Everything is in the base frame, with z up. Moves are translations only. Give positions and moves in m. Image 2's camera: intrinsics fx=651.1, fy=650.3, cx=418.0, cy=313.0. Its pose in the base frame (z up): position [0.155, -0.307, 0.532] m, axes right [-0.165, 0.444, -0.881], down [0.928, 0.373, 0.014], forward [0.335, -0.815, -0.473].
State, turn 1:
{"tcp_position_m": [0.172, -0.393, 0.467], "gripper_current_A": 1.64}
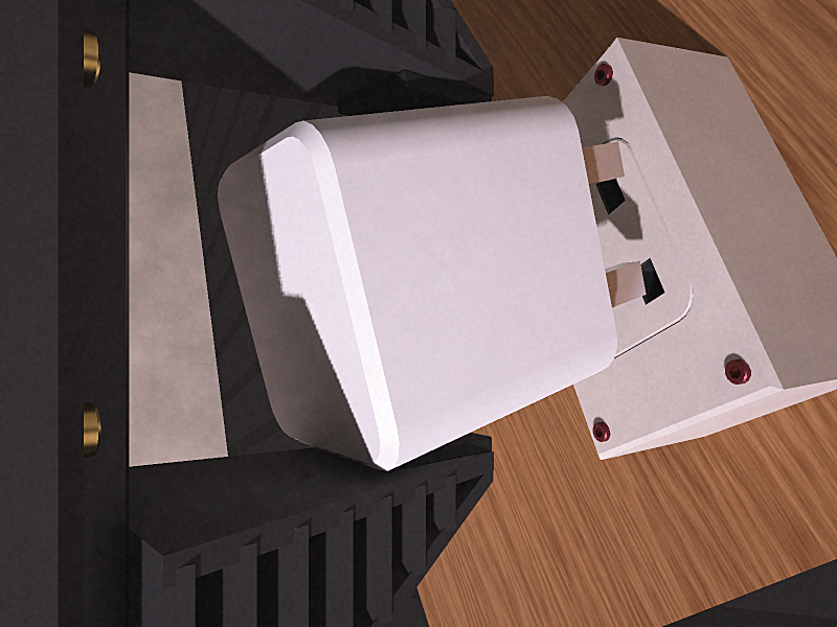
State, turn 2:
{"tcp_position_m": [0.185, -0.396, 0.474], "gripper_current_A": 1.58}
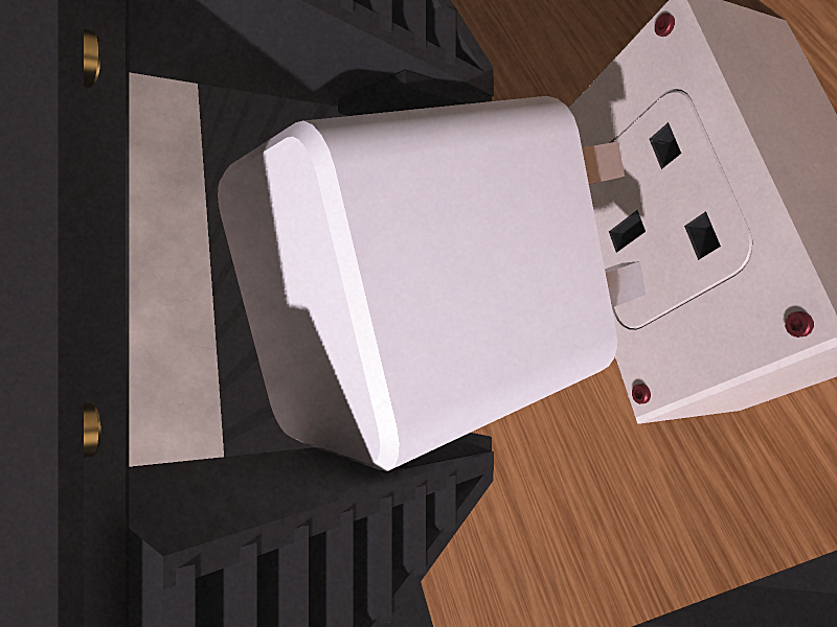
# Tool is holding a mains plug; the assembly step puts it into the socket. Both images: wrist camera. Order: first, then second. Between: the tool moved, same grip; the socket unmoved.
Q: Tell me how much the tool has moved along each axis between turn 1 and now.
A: [0.013, -0.003, 0.007]
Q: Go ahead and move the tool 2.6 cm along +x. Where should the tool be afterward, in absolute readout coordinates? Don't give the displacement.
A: [0.211, -0.396, 0.474]
